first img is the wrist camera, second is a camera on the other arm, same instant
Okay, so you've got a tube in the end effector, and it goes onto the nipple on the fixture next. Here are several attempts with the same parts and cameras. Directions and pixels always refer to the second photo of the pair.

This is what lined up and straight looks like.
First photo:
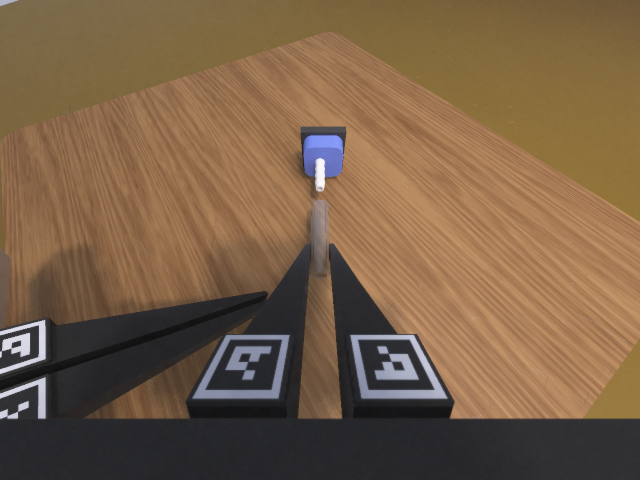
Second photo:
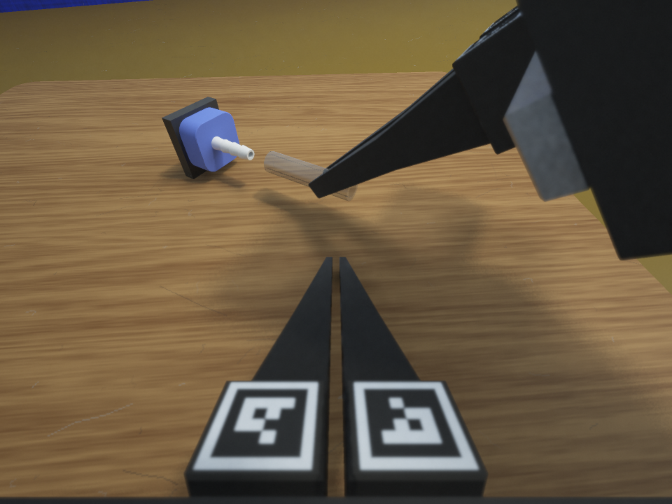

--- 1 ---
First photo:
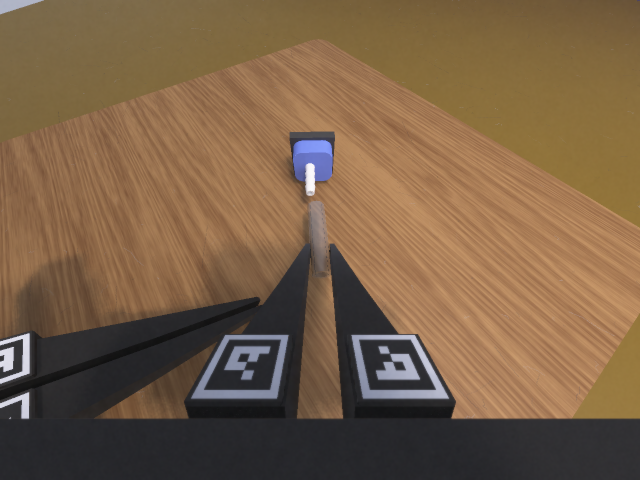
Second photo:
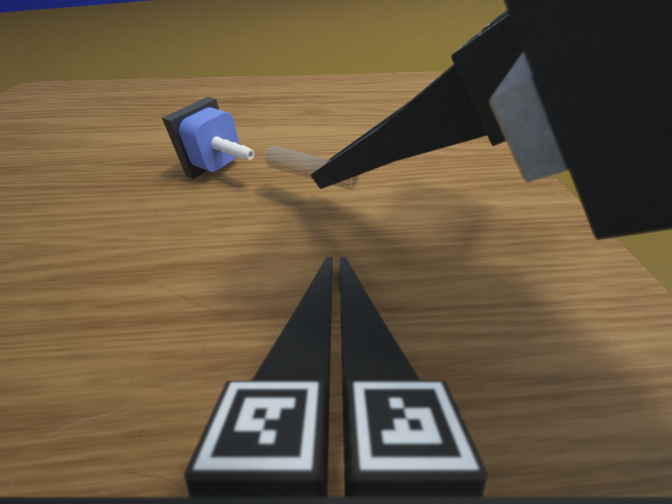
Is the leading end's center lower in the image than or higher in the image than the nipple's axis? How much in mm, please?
Higher, 2.9 mm
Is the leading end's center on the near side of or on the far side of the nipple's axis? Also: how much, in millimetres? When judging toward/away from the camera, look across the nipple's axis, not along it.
Far side, 2.4 mm
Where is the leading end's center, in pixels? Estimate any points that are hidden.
(271, 156)

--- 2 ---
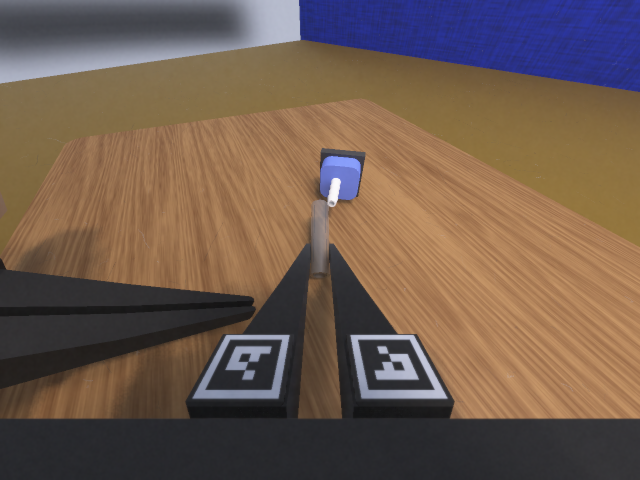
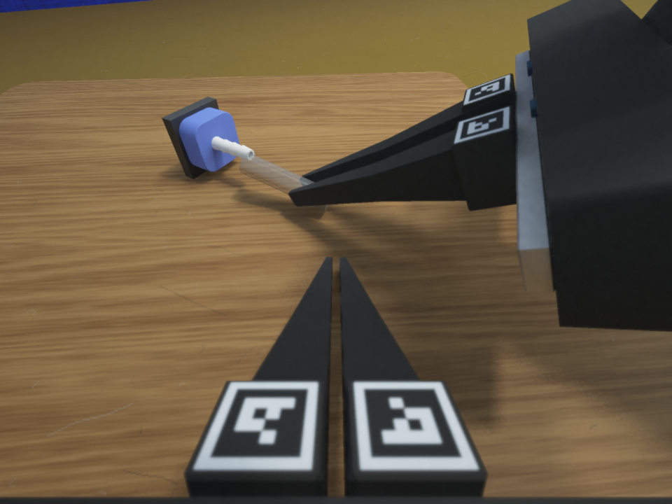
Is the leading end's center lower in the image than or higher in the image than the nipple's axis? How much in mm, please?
Lower, 5.1 mm
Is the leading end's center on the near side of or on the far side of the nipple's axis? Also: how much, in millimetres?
Near side, 5.8 mm
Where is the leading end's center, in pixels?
(244, 162)

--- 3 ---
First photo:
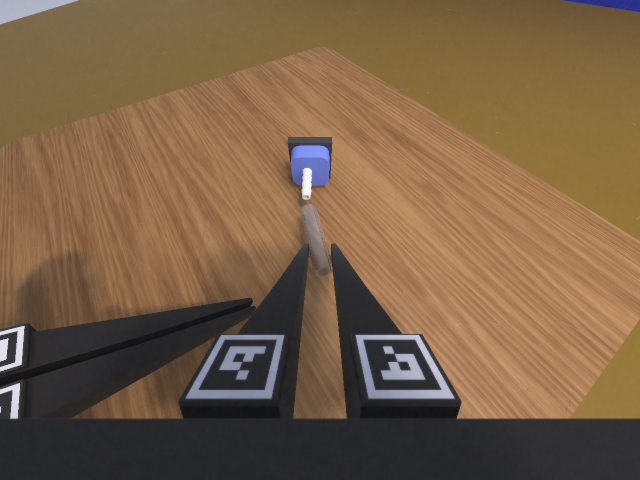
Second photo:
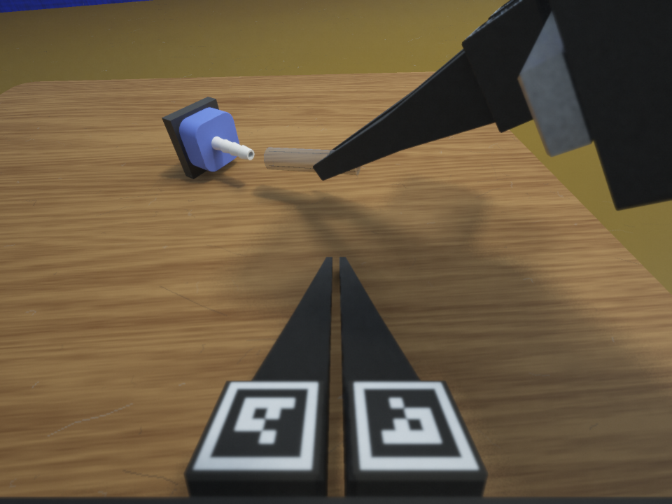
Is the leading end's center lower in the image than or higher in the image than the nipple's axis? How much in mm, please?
Higher, 1.4 mm
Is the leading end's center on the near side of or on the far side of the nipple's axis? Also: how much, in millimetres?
Far side, 1.1 mm
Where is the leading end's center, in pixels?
(269, 158)

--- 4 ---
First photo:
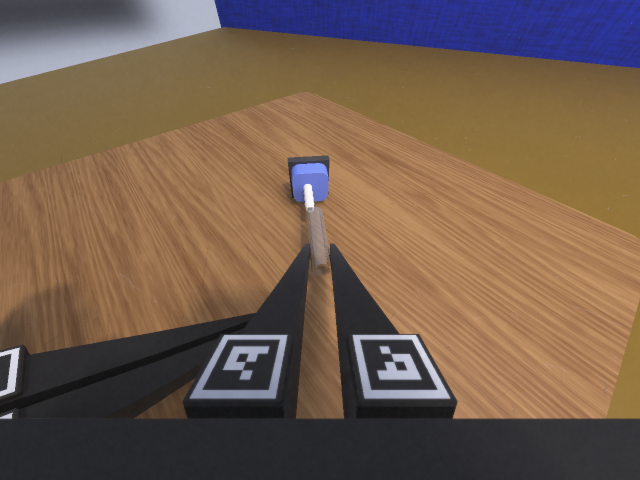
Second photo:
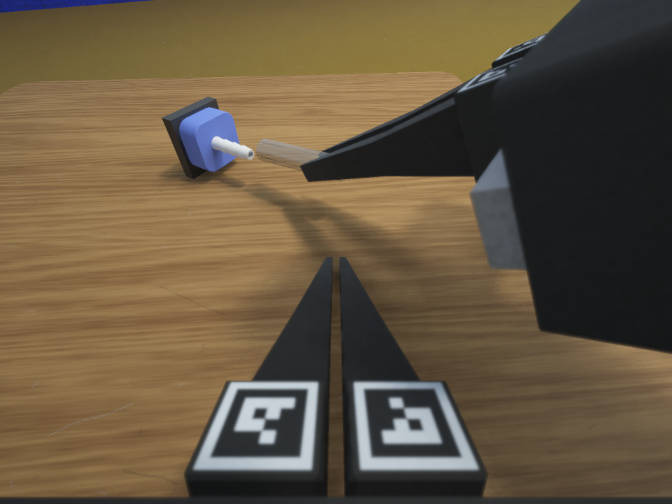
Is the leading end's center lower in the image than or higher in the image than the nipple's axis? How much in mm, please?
Higher, 4.7 mm
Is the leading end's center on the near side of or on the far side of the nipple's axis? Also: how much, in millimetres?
Near side, 0.3 mm
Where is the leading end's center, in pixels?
(263, 149)
